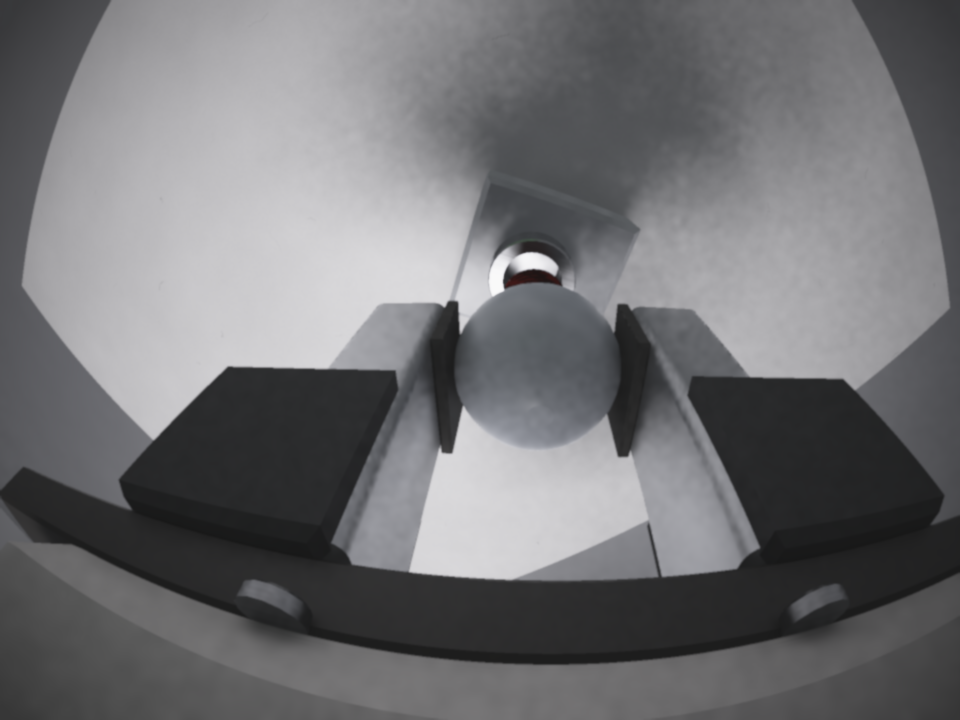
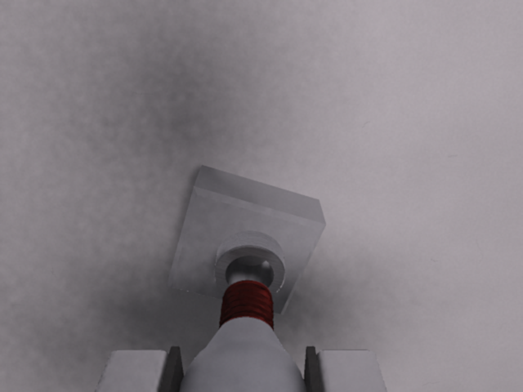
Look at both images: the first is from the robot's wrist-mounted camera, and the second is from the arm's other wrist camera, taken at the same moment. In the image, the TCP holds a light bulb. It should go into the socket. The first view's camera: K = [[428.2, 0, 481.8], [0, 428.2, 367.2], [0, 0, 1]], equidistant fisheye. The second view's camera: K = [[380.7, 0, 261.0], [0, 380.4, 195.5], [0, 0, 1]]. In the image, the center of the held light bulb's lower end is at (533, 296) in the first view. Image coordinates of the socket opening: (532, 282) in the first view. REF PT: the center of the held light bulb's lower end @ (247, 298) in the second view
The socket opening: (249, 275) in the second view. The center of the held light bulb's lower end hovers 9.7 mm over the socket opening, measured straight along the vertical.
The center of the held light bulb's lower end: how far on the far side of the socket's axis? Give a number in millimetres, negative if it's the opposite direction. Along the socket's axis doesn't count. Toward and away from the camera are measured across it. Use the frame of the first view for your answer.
0.0

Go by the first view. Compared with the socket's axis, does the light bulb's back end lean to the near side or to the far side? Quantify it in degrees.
0.0°
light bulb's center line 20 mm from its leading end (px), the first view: (536, 337)
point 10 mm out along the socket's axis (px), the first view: (532, 297)
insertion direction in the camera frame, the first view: [0.09, -0.51, 0.85]
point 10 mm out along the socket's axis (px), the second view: (248, 299)
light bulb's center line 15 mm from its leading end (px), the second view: (245, 342)
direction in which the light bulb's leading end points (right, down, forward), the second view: [0.00, -0.46, 0.89]
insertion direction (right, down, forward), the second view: [0.00, -0.46, 0.89]
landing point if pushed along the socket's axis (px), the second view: (248, 275)
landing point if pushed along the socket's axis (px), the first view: (533, 282)
